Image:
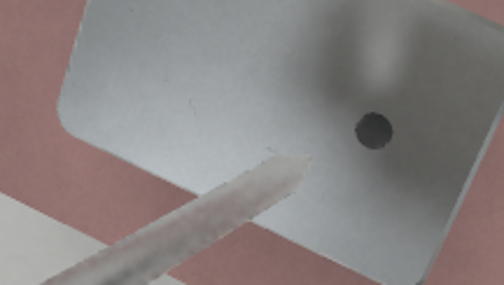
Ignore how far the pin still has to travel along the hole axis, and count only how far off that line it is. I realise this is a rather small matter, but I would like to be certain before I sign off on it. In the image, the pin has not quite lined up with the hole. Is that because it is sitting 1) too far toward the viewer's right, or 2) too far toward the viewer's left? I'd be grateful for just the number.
2

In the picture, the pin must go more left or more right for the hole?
More right

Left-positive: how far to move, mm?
-4.4 mm

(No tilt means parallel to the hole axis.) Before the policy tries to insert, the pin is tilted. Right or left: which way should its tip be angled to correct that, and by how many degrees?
Left, 11 degrees

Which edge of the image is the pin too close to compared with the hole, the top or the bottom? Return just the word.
top

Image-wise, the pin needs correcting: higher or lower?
Lower
